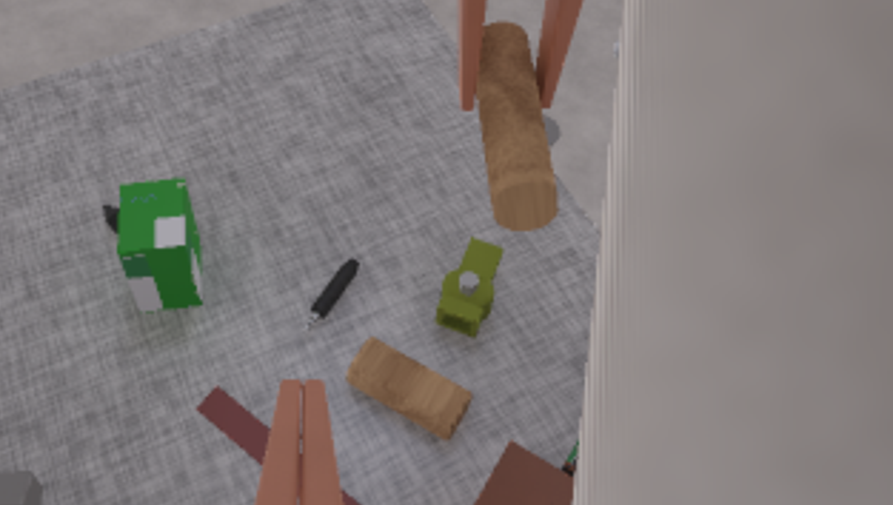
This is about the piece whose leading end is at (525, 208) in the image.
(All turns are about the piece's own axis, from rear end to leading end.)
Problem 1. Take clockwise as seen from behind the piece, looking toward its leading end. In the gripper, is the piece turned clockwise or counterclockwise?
clockwise
